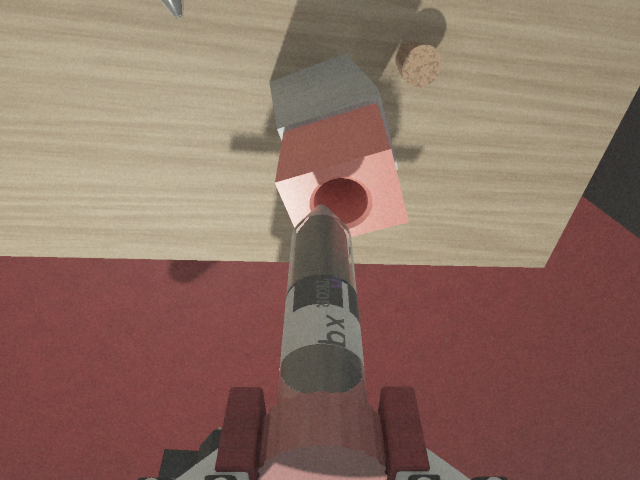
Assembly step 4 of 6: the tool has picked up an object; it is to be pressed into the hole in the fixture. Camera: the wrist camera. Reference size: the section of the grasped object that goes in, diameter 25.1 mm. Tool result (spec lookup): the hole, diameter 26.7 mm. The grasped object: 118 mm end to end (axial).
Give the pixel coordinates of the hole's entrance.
[340, 204]

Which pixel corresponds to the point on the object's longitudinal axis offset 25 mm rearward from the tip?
[321, 243]

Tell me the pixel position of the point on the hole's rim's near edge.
[340, 180]

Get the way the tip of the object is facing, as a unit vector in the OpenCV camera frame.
[0.00, -0.60, 0.80]

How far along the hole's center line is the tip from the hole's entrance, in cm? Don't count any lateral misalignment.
1.08 cm

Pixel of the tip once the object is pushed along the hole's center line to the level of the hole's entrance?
[321, 198]

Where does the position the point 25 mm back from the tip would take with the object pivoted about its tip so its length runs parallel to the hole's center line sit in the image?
[321, 243]

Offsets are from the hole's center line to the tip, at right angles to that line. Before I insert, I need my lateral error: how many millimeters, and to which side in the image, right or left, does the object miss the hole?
9.4 mm, left

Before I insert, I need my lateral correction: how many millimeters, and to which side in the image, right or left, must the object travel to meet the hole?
9.4 mm, right

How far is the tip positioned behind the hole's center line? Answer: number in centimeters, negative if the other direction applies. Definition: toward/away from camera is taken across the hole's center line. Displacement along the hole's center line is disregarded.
-0.41

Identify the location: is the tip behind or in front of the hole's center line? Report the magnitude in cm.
0.41 cm in front

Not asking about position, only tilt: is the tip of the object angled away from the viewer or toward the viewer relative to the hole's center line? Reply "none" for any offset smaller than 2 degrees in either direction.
none
